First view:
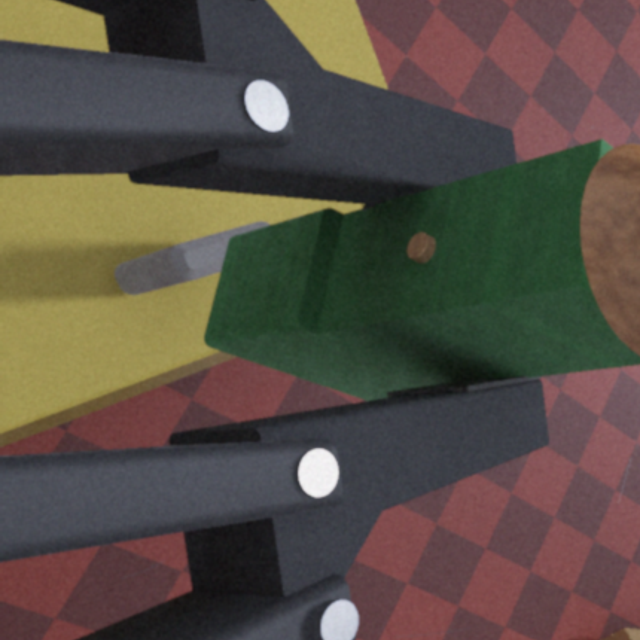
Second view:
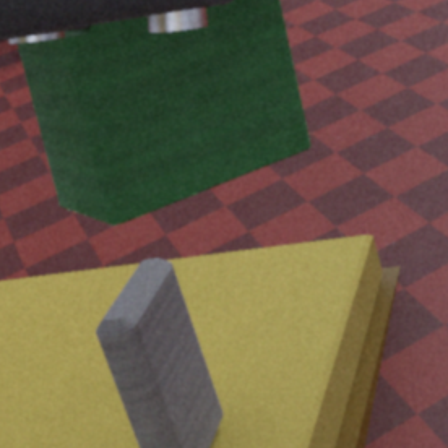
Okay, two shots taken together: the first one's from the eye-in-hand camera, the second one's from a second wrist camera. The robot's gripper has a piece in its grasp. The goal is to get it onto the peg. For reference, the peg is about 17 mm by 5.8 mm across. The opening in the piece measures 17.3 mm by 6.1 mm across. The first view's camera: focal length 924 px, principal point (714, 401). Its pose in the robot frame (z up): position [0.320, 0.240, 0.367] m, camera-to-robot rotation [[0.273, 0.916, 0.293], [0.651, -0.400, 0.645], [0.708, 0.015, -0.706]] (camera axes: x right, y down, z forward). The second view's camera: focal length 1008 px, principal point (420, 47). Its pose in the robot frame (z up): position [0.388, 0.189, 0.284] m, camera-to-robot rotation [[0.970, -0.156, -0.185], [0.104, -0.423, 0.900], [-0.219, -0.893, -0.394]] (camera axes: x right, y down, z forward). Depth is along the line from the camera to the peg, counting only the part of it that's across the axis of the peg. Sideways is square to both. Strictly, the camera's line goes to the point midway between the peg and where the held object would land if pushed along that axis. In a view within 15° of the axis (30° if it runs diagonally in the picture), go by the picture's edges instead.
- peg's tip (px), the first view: (231, 248)
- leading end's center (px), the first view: (305, 323)
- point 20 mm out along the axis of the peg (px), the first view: (288, 231)
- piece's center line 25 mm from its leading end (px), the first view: (416, 301)
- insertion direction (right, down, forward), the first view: [-0.75, 0.01, 0.66]
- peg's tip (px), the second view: (132, 287)
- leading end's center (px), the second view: (188, 176)
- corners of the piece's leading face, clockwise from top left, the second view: (57, 207), (247, 136), (315, 147), (114, 227)
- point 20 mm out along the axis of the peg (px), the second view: (85, 156)
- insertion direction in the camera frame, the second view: [0.21, 0.92, 0.33]
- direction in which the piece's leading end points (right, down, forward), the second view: [0.18, 0.97, 0.18]
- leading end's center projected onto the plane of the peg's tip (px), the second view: (222, 280)
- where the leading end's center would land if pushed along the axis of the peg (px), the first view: (260, 330)
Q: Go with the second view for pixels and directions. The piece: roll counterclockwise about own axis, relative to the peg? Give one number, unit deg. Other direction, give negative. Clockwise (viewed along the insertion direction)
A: -40
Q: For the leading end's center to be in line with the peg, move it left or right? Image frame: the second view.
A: left
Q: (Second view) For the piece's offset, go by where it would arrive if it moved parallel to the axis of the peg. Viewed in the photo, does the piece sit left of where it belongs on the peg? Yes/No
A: No
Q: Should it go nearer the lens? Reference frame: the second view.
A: No
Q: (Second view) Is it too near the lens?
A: Yes
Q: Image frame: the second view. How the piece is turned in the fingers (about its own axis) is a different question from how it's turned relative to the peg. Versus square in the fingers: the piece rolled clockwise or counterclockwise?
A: clockwise
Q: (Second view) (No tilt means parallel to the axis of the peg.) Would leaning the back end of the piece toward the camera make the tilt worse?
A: No
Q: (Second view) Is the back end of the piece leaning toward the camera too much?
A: No
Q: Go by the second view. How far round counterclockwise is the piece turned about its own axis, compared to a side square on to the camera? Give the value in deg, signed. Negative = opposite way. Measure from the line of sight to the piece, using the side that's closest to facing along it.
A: +25
